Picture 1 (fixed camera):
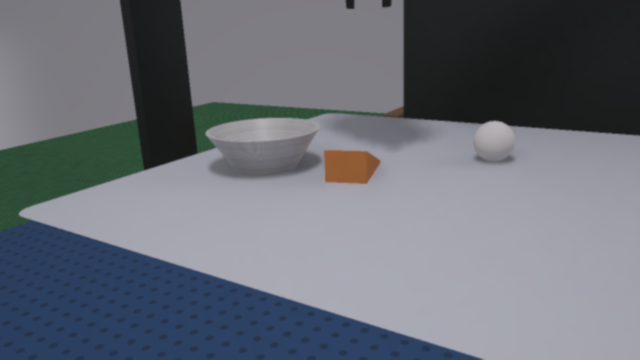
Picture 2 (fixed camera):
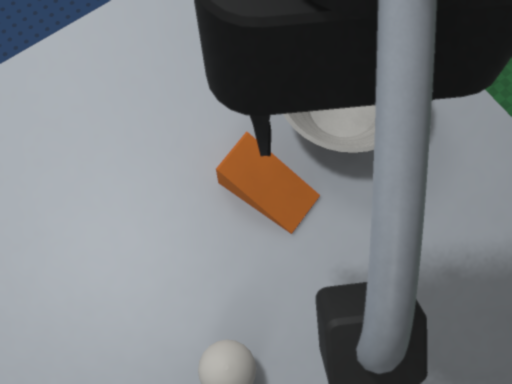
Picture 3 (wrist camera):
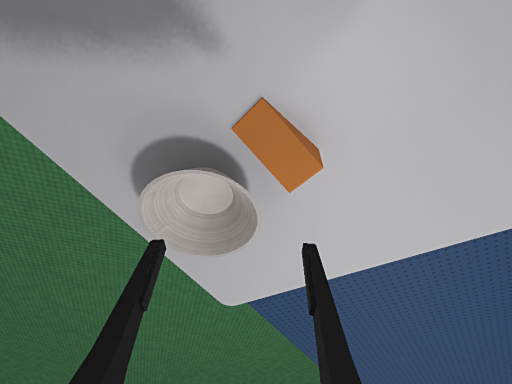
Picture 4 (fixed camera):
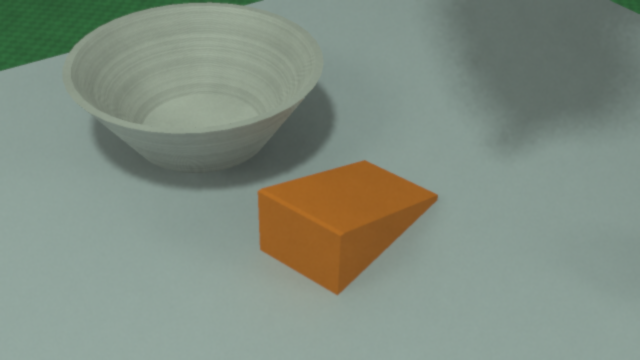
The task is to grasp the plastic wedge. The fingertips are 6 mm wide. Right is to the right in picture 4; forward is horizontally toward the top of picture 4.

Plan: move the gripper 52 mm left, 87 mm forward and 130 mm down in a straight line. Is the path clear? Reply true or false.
false
